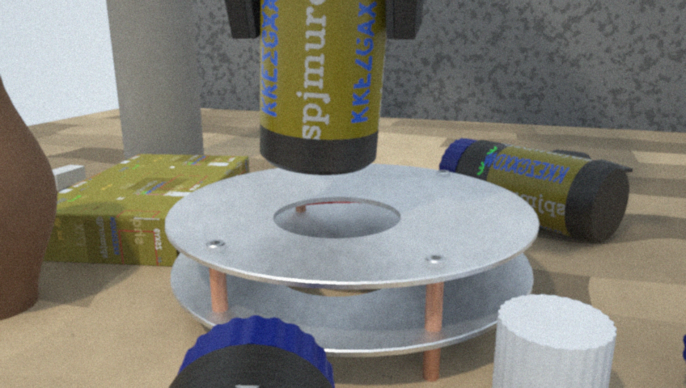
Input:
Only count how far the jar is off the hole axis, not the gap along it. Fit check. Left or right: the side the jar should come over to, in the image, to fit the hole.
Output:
Right
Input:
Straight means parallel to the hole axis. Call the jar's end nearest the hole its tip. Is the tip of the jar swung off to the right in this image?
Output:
No.
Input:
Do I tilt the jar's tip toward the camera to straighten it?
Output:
Yes.
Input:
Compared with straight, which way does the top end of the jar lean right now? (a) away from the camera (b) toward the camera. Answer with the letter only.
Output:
b
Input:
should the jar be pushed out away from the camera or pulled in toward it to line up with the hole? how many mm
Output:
pushed out away from the camera, 4.1 mm
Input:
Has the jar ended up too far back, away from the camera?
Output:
No
